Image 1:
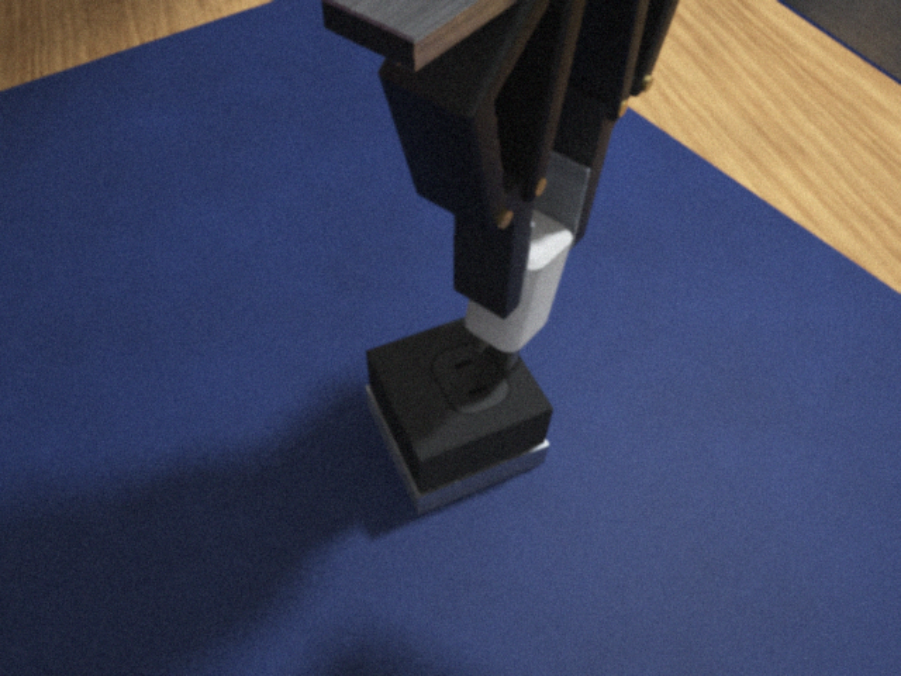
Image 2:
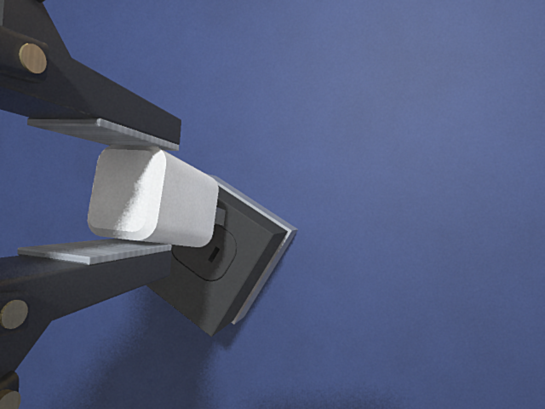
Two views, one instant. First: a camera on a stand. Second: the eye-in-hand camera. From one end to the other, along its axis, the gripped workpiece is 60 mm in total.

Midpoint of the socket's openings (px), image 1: [470, 377]
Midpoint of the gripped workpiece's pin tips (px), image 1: [496, 357]
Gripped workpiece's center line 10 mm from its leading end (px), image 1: [501, 339]
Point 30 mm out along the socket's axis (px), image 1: [474, 326]
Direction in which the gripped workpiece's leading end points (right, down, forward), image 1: [-0.12, 0.67, 0.73]
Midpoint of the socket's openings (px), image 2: [202, 246]
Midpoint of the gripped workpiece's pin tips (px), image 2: [209, 216]
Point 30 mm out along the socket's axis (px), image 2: [164, 253]
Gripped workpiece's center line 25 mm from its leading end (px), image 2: [181, 207]
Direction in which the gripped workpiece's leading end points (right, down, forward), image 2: [0.25, 0.16, 0.96]
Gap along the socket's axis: 0.6 mm
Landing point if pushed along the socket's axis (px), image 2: [210, 216]
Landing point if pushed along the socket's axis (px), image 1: [496, 358]
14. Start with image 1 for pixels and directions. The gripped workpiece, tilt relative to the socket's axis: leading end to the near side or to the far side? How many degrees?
Near side, 6°
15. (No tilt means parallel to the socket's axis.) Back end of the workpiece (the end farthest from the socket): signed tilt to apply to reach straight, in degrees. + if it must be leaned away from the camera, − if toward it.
-6°
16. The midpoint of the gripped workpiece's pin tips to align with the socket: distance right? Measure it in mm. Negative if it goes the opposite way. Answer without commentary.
-8.9
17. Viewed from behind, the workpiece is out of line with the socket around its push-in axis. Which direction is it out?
Counterclockwise
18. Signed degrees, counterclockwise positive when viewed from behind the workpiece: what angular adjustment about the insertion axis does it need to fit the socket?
-28
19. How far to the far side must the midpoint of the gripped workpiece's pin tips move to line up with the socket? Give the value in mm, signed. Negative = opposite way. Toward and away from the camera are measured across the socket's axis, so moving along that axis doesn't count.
-10.0
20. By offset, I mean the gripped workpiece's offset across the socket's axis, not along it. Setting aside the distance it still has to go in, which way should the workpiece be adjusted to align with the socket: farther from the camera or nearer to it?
Nearer
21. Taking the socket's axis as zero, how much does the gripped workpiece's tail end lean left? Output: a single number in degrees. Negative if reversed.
-5
